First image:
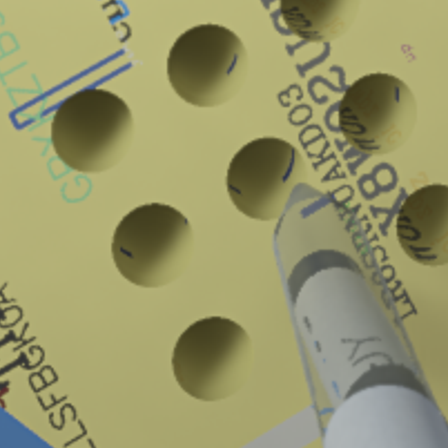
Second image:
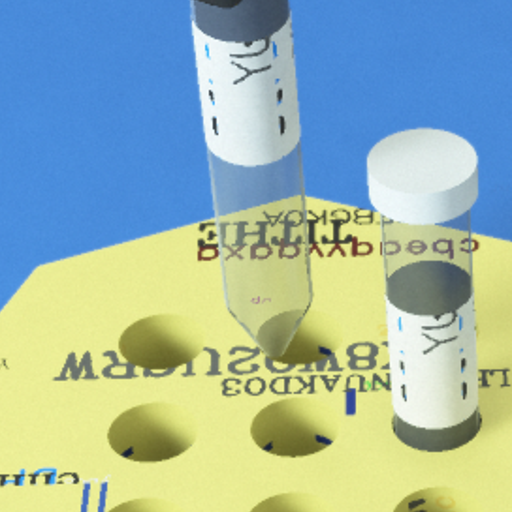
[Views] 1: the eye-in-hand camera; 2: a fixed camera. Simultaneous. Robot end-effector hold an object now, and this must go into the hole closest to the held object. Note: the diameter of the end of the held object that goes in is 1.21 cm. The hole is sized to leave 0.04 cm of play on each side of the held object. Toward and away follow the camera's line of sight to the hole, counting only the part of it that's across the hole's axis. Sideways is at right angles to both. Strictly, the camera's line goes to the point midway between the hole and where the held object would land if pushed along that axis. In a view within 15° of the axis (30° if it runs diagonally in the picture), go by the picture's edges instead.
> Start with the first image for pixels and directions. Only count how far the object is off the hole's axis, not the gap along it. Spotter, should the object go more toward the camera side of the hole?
No
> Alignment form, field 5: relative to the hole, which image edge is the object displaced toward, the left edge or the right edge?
Right edge
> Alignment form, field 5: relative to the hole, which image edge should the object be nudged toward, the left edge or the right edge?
Left edge
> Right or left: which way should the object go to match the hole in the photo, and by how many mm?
Left, 4 mm
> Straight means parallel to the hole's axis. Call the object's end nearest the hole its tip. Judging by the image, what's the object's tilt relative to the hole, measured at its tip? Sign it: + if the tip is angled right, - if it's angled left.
7°
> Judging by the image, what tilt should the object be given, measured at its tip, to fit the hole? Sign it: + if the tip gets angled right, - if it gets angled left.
-7°
